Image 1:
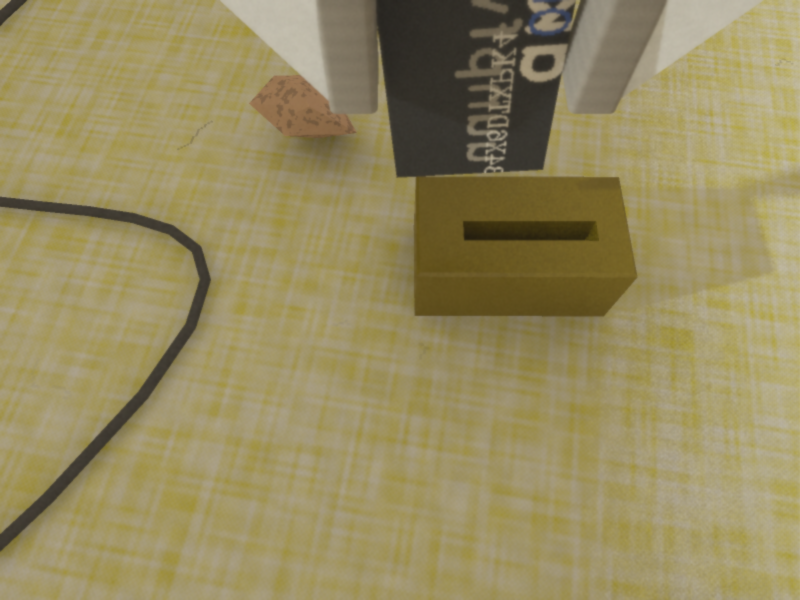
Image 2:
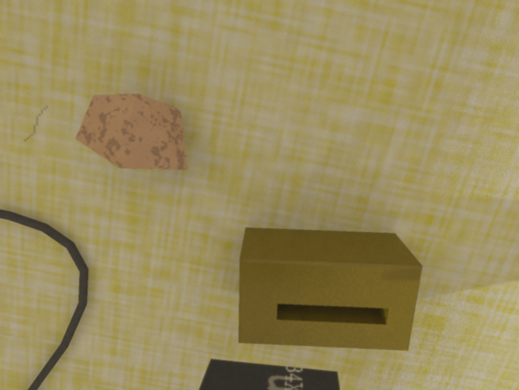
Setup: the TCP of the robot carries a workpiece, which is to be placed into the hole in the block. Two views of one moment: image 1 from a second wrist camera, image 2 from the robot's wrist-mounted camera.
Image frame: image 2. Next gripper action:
Tilt the workpiece's back end 4° right and 7° to the far side, pivoting on its leading end. Move the workpiece 14.0 mm right and 2.7 mm to the far side. Then push it straight in.
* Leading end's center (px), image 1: (468, 169)
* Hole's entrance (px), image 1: (530, 230)
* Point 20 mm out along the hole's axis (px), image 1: (556, 167)
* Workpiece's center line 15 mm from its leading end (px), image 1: (471, 96)
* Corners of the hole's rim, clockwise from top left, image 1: (462, 220), (596, 221), (599, 240), (463, 240)
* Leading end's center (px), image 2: (272, 369)
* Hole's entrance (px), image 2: (332, 314)
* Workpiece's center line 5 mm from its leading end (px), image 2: (270, 387)
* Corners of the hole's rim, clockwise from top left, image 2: (277, 303), (388, 308), (386, 324), (276, 319)
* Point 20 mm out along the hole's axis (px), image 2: (348, 377)
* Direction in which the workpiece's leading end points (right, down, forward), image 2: [0.11, -0.18, 0.98]
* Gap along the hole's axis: 19.0 mm
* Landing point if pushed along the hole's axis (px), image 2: (272, 310)
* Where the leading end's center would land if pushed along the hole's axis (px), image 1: (458, 229)
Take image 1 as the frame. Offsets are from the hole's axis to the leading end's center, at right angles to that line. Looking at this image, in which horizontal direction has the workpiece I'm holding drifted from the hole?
To the left.
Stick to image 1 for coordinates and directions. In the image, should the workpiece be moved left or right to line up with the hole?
Right
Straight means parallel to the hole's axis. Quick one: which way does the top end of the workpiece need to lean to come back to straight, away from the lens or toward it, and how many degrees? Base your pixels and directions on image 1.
Toward the lens, 4°
